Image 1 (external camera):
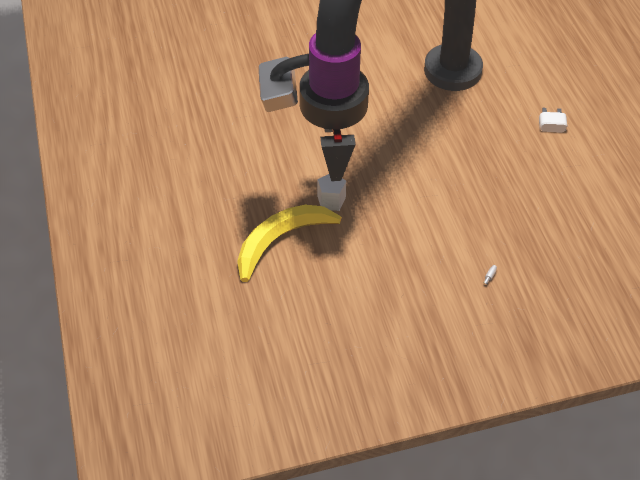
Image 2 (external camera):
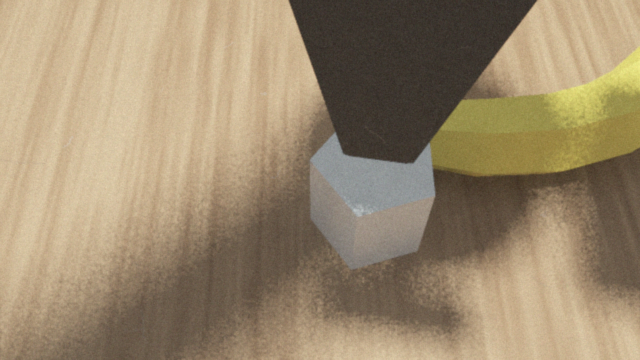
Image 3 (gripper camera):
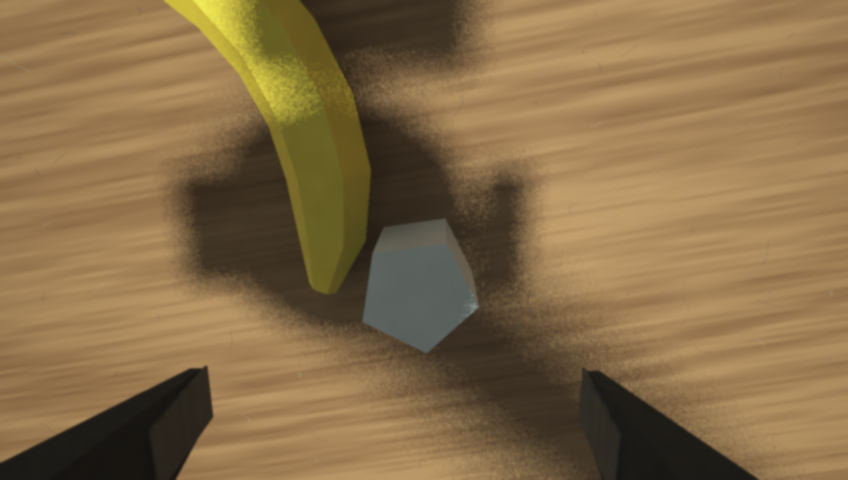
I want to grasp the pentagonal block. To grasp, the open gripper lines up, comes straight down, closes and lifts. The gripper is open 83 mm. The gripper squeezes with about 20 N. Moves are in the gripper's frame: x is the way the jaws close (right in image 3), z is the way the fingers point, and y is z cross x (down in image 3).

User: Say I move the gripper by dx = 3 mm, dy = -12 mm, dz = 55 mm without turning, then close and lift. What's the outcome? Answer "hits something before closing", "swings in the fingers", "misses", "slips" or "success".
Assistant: misses

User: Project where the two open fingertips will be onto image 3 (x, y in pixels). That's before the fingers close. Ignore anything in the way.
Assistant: (285, 267) and (546, 268)

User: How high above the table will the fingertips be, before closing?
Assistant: 42 mm

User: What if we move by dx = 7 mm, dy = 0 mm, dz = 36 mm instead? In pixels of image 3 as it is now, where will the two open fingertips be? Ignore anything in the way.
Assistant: (285, 327) and (574, 328)

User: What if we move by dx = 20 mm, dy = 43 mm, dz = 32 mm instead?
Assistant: (334, 465) and (610, 468)
